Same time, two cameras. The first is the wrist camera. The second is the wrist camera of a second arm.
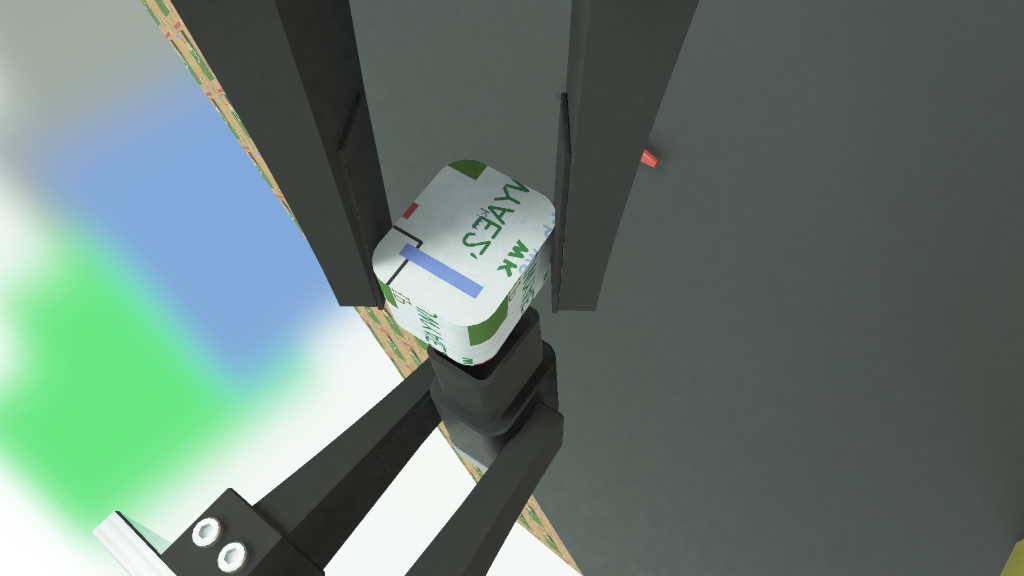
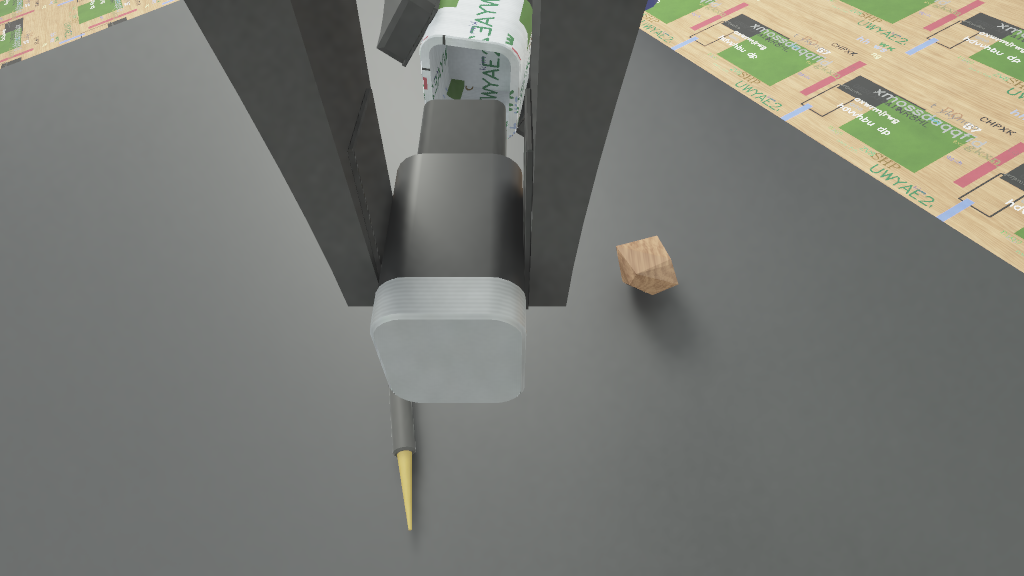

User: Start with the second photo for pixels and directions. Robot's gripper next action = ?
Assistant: Tilt the grasped lid's tail end 9° to the left and 5° further from the camera, pivoting on its leading end. Twist it 3° clockwise, as seen from its tail end. Then push it straight on.
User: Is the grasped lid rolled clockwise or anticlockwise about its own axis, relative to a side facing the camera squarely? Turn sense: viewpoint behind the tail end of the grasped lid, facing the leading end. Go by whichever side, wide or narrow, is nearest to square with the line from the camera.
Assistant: clockwise
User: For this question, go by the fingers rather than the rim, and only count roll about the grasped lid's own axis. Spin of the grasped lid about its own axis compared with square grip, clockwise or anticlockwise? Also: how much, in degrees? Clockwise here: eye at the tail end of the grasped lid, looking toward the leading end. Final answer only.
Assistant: clockwise, 31°
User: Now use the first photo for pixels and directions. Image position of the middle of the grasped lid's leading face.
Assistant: (472, 287)
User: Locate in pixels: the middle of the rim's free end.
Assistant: (483, 332)
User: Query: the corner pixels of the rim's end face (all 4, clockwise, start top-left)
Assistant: (483, 280), (543, 313), (483, 391), (422, 352)
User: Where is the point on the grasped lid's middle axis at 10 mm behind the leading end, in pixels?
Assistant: (469, 261)
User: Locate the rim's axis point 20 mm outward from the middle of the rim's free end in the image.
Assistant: (470, 277)
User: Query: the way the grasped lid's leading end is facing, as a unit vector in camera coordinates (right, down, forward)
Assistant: [-0.01, 0.44, 0.90]
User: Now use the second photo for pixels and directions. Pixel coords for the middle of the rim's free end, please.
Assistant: (467, 143)
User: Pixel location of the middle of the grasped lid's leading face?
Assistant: (470, 92)
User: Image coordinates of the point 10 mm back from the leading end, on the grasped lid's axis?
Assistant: (479, 64)
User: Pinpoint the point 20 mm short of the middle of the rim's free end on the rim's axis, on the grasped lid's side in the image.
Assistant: (471, 84)
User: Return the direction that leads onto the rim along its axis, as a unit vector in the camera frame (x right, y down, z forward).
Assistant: [0.00, 0.81, -0.59]
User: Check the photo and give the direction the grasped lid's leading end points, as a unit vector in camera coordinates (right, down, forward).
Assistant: [-0.16, 0.84, -0.53]
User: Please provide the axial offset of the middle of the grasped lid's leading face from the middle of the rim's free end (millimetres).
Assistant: 16.8 mm
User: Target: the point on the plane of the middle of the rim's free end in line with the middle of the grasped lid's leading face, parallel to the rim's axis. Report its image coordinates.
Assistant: (467, 142)
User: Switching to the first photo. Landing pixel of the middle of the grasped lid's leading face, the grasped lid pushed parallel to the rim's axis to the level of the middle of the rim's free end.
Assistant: (483, 333)
